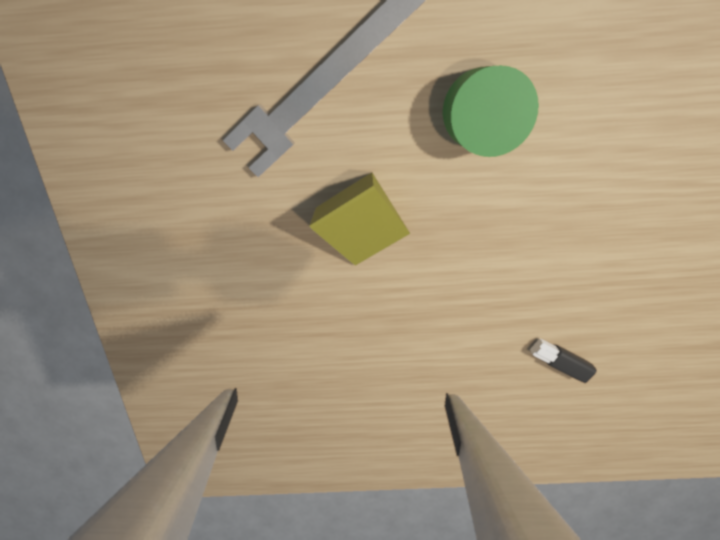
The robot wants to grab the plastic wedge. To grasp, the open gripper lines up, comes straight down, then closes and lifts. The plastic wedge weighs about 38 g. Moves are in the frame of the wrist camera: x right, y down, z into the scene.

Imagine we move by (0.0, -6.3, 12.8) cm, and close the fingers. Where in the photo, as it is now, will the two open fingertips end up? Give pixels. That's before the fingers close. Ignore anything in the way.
(293, 239) and (405, 242)

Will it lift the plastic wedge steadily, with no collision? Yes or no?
No

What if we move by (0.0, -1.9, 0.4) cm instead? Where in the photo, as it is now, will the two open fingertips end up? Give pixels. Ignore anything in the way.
(240, 338) and (442, 343)

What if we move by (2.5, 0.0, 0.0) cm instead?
(309, 394) and (515, 399)

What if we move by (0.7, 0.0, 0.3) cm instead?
(260, 391) and (462, 396)

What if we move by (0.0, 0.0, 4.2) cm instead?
(264, 367) and (426, 371)

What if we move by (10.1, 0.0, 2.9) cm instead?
(502, 374) and (676, 378)

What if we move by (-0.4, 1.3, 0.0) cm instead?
(226, 432) and (433, 437)

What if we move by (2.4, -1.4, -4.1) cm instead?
(285, 383) and (569, 390)

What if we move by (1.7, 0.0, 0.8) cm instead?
(291, 388) and (488, 392)
